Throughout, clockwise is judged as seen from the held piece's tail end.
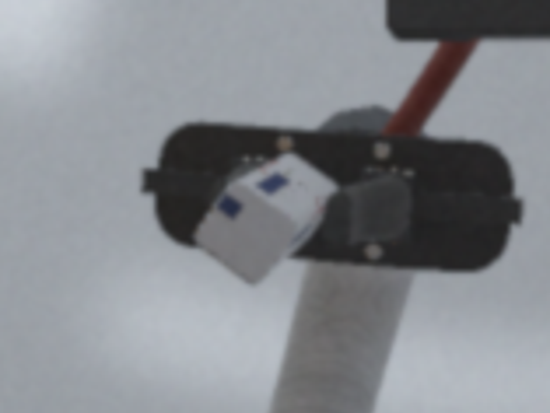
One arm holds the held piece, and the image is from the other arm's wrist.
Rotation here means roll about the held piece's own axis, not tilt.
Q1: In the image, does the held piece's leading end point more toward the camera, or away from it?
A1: toward
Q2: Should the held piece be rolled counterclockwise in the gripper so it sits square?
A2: no
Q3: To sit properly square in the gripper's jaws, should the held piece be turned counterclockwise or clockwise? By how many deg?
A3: 31° clockwise
